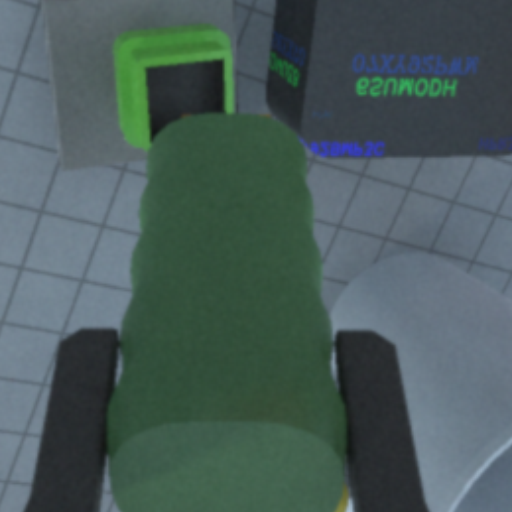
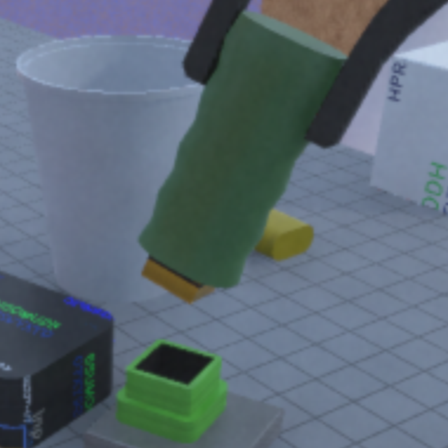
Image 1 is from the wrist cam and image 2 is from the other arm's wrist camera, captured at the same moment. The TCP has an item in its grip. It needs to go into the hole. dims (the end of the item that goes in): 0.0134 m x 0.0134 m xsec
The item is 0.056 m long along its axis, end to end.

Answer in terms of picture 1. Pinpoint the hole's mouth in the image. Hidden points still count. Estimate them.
(187, 101)
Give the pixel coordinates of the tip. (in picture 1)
(226, 148)
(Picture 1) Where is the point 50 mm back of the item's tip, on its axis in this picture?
(226, 429)
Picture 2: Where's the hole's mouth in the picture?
(174, 363)
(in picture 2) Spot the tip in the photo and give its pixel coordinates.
(177, 284)
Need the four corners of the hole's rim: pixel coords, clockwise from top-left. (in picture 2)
(132, 368), (161, 342), (215, 358), (188, 385)
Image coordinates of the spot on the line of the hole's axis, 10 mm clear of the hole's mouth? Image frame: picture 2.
(177, 325)
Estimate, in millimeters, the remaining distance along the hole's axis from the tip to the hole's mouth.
18.8 mm
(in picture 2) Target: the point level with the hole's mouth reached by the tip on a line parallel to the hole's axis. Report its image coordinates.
(172, 357)
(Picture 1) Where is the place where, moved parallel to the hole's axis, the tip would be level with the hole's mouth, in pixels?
(196, 112)
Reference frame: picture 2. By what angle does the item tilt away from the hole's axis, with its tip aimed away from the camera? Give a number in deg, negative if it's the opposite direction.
-5
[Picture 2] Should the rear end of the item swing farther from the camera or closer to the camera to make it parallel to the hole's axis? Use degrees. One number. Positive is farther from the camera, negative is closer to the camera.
-5
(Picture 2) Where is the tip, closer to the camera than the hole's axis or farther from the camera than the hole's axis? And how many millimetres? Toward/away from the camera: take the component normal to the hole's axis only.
farther, 2.8 mm
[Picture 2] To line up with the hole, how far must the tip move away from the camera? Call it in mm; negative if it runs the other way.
-2.8
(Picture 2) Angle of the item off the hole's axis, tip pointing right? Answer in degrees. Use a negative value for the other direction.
-21
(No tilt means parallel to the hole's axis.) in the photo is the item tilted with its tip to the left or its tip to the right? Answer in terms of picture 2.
left
